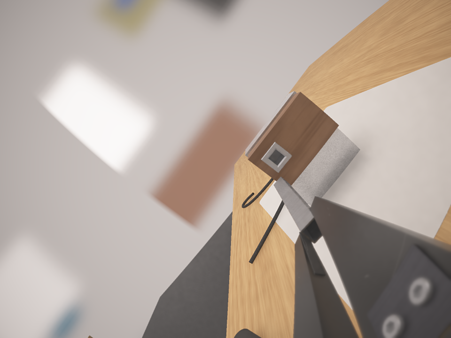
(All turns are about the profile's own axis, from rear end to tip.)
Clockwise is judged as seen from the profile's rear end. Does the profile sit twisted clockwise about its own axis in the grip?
yes
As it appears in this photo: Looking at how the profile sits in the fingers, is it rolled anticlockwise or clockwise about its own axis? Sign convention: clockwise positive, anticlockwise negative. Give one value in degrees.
24.3
